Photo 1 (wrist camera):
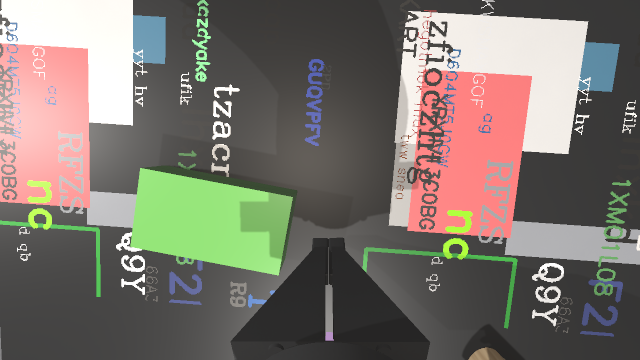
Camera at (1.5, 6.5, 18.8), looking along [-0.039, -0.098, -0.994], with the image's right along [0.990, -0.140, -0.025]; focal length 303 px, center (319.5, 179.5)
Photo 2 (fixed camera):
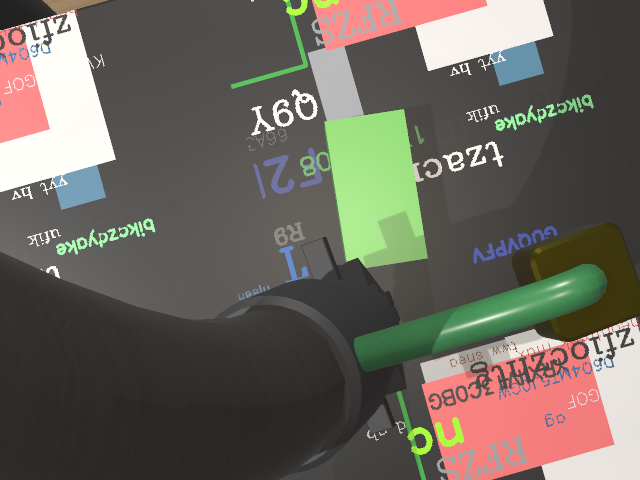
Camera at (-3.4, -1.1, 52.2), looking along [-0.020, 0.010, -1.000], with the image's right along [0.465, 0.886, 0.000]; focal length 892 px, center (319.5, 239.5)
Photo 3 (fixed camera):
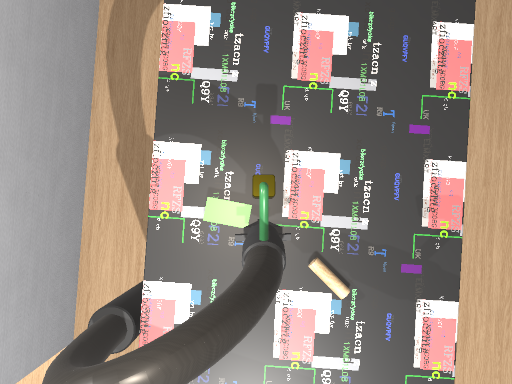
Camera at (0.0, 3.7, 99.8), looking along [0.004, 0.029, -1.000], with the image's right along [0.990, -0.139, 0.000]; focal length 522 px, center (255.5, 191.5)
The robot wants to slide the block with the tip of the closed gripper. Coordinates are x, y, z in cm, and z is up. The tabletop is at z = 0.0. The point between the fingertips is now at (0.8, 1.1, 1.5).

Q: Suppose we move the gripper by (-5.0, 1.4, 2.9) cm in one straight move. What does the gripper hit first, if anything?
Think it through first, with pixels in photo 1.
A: Path of the gripper's tip: (328, 242) to (225, 246)
Height above the table: 1.5 cm to 4.3 cm
After 1.8 cm, a finger hits the block at (283, 241).
Answer: The block
